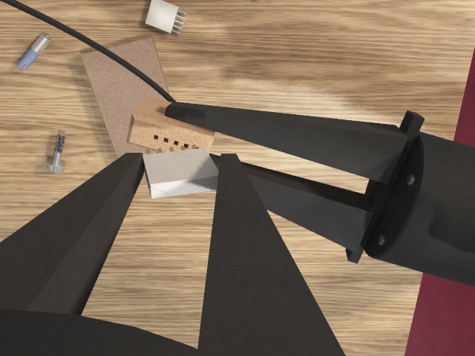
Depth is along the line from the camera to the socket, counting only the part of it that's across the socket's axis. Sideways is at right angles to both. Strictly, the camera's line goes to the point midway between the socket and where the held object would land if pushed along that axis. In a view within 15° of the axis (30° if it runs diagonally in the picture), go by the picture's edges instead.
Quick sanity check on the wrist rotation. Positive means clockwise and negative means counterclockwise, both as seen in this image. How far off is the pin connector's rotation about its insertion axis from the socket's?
-16.7°

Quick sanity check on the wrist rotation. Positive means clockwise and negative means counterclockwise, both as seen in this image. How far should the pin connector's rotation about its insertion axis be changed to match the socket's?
16.7°

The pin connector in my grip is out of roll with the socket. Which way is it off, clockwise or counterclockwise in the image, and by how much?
Counterclockwise, by 16.7°.

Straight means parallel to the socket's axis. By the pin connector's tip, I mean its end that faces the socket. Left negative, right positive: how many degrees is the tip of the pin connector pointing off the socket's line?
-17.1°

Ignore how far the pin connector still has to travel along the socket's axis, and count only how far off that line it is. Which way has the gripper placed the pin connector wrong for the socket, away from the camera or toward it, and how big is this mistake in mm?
Toward the camera, 4.5 mm.
